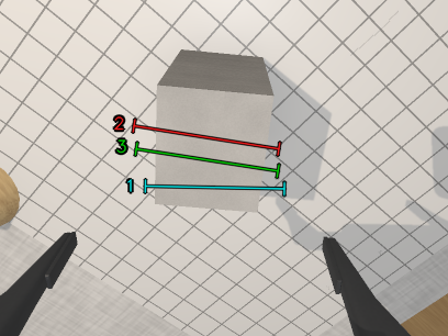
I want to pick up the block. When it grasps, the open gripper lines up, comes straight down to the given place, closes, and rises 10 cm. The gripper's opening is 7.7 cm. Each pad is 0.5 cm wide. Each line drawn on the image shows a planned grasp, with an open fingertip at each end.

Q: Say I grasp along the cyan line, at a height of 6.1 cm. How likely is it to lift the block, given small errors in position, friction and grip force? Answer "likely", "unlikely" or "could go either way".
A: likely
